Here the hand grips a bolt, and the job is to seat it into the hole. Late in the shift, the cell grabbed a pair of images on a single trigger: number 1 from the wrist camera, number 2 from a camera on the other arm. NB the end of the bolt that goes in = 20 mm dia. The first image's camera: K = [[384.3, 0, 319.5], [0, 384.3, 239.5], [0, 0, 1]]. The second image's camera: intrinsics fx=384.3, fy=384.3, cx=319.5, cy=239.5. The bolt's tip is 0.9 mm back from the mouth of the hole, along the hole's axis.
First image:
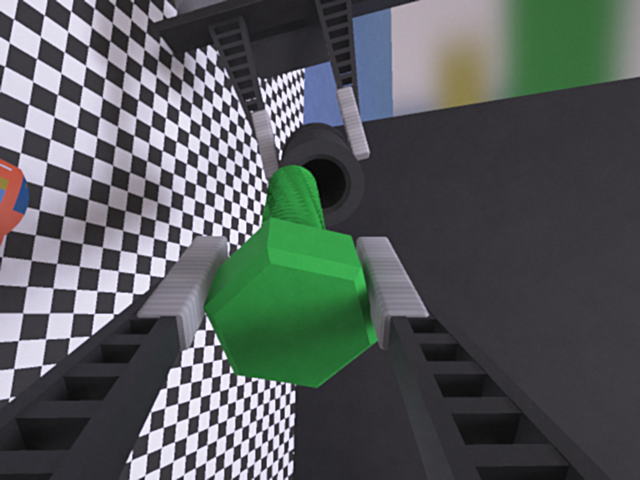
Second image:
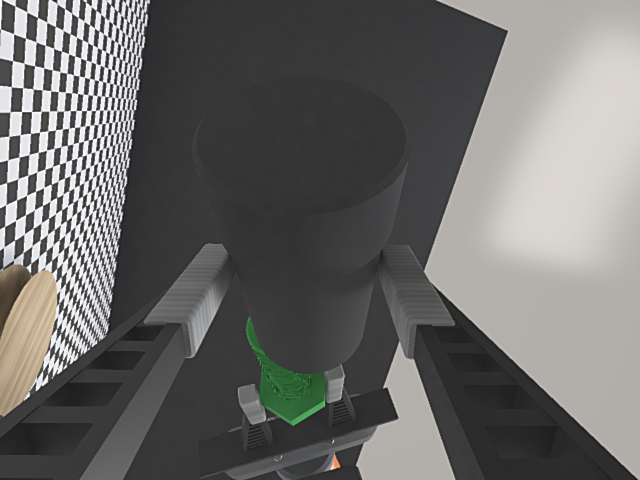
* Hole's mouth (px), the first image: (320, 185)
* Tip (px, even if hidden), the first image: (292, 188)
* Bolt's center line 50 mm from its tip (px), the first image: (293, 242)
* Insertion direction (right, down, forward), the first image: [-0.03, -0.36, 0.93]
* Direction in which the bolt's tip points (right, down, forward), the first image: [-0.07, -0.43, 0.90]
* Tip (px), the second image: (275, 325)
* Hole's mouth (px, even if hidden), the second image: (309, 319)
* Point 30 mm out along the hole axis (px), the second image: (311, 354)
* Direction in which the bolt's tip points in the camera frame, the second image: [-0.02, -0.55, -0.83]
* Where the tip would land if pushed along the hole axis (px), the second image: (274, 324)
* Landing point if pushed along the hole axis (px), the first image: (292, 187)

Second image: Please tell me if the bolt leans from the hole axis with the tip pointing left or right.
Left

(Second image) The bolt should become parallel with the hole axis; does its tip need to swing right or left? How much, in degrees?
Right, 1.8°

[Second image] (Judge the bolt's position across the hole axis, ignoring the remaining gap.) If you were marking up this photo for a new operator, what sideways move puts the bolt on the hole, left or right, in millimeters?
Right, 11.4 mm

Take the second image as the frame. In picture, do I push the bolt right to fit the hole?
Yes

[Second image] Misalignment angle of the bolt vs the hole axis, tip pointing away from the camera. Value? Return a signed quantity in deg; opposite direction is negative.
-4.7

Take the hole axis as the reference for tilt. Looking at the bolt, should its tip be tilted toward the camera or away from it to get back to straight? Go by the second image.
away

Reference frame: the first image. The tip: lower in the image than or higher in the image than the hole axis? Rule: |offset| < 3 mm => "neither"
neither

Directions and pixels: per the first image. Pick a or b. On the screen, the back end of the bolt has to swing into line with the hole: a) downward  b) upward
b

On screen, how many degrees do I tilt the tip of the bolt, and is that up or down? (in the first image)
4.5°, down
